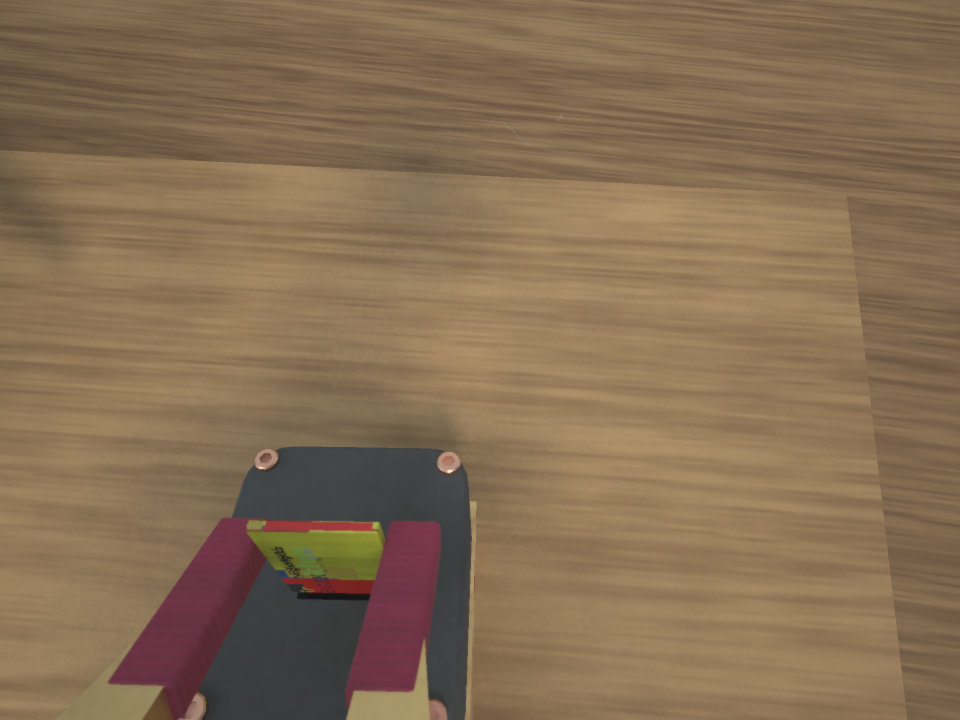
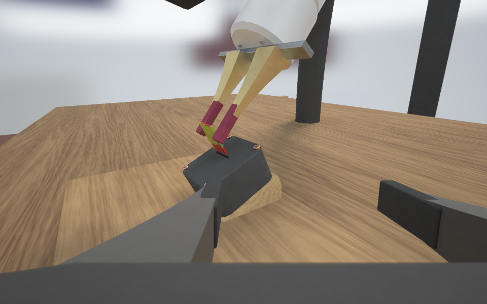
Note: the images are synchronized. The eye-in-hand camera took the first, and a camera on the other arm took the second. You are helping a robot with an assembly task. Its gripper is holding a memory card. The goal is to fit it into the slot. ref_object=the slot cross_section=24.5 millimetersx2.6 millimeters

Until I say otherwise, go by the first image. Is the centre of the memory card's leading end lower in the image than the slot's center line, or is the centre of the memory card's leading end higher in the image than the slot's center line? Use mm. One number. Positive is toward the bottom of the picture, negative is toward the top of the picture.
0.0
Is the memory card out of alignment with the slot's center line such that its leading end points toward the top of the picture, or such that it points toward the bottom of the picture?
down
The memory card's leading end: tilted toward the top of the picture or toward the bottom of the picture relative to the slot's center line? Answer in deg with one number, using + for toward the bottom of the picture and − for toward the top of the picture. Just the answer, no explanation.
2.2
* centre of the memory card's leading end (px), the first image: [347, 588]
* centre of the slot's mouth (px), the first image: [350, 594]
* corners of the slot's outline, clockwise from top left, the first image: [298, 587], [404, 589], [403, 601], [296, 599]
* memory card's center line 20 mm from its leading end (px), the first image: [327, 552]
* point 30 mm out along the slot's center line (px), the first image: [319, 545]
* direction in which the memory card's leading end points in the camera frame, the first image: [0.02, 0.66, 0.75]
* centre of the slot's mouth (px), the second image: [222, 154]
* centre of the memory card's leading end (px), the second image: [220, 151]
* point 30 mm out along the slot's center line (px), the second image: [209, 129]
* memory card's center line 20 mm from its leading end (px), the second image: [211, 134]
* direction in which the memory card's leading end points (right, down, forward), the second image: [0.38, 0.77, 0.52]
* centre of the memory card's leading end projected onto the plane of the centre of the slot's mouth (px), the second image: [222, 154]
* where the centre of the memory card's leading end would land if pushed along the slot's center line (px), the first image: [350, 594]
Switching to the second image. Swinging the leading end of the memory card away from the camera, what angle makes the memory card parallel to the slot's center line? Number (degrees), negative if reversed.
-1.0
